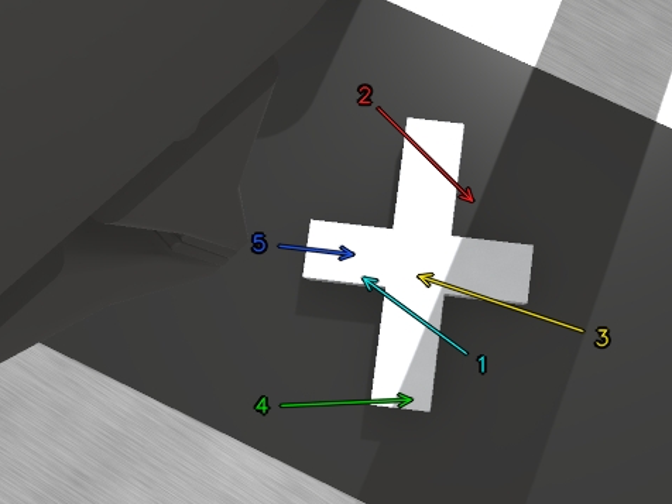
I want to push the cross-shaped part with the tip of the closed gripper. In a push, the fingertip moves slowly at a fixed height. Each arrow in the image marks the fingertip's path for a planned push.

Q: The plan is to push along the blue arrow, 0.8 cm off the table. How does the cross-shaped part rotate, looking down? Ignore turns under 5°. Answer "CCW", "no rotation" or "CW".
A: no rotation

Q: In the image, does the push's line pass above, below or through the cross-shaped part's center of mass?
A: Through it

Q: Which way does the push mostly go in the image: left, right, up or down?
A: right
